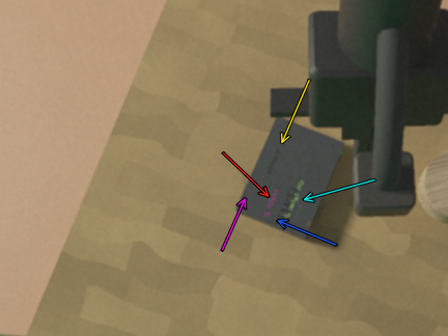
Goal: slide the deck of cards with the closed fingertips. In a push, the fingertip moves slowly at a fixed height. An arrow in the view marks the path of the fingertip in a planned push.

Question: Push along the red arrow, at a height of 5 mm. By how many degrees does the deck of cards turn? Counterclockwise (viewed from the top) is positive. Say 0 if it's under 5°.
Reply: 27
